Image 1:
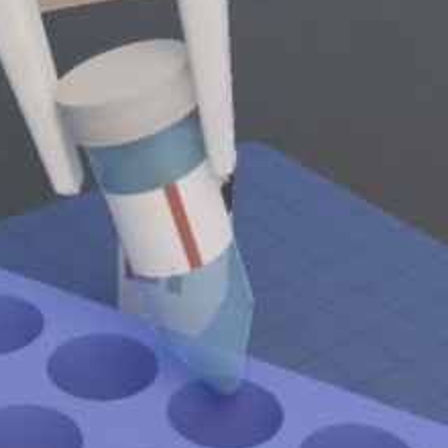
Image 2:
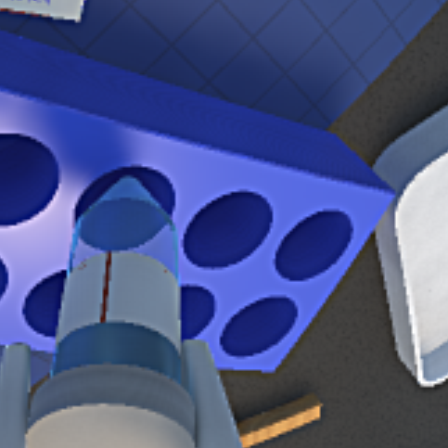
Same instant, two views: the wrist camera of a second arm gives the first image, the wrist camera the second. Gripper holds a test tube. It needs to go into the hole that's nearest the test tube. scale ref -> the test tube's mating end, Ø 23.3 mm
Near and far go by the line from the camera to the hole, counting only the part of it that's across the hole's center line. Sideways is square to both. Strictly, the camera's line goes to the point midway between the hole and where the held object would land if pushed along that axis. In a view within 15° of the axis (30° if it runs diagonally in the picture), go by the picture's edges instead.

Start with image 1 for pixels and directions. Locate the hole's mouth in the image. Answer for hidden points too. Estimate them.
(225, 411)
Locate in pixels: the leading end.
(228, 386)
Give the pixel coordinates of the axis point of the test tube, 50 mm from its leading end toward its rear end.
(164, 201)
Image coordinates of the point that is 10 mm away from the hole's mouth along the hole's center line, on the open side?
(227, 377)
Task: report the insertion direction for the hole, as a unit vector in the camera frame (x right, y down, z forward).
[-0.05, 0.77, 0.64]
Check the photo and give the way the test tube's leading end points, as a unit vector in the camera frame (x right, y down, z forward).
[0.28, 0.75, 0.60]
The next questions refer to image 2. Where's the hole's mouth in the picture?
(125, 210)
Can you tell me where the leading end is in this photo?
(128, 186)
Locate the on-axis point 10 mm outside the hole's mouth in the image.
(137, 234)
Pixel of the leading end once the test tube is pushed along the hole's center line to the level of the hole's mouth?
(127, 183)
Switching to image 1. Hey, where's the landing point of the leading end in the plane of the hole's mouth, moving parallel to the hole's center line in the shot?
(227, 389)
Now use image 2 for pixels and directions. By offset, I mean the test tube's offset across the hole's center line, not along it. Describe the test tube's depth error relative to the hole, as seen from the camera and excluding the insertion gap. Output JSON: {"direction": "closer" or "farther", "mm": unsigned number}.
{"direction": "closer", "mm": 7.6}
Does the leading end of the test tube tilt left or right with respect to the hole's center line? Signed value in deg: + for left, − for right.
-17.4
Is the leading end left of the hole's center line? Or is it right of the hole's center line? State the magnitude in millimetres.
Right, 3.5 mm
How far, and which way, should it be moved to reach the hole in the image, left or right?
3.5 mm left
